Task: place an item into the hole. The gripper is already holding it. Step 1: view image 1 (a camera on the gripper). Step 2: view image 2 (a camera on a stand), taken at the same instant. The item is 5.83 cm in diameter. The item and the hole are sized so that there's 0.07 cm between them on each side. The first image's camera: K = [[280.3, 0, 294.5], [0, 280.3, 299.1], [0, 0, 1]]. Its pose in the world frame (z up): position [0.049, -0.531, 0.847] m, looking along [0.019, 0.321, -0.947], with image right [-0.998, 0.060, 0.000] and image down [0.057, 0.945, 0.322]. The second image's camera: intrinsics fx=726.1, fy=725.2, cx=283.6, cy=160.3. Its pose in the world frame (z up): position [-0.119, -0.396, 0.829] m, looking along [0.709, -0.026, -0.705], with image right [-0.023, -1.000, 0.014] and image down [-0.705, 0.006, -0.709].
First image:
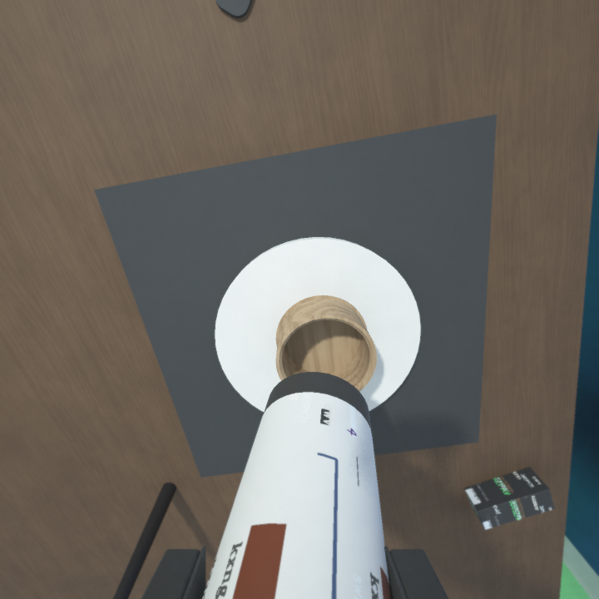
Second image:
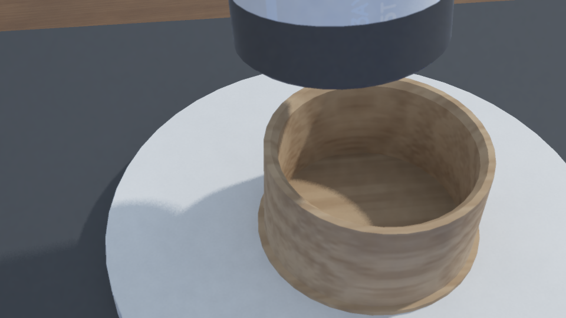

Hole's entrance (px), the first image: [326, 361]
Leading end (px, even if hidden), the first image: [317, 410]
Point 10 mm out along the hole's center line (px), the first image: [327, 370]
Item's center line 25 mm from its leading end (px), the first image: [313, 448]
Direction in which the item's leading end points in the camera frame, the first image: [0.15, -0.40, 0.90]
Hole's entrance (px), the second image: [378, 144]
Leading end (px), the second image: [341, 38]
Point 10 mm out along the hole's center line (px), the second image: [382, 119]
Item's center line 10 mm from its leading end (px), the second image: [340, 4]
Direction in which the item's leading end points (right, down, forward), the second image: [0.07, 0.81, 0.59]
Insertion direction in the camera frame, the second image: [-0.01, 0.71, 0.71]
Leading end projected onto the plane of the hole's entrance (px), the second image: [333, 124]
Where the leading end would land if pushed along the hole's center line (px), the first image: [313, 378]
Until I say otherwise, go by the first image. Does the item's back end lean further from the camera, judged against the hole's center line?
Yes
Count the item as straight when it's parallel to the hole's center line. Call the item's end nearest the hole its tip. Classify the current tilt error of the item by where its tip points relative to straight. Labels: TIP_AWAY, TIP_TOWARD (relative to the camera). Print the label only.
TIP_TOWARD
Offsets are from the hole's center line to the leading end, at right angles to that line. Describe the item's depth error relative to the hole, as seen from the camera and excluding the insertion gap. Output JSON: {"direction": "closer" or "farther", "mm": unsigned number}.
{"direction": "farther", "mm": 11.7}
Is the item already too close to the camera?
No
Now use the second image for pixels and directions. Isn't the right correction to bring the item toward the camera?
Yes
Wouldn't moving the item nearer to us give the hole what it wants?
Yes
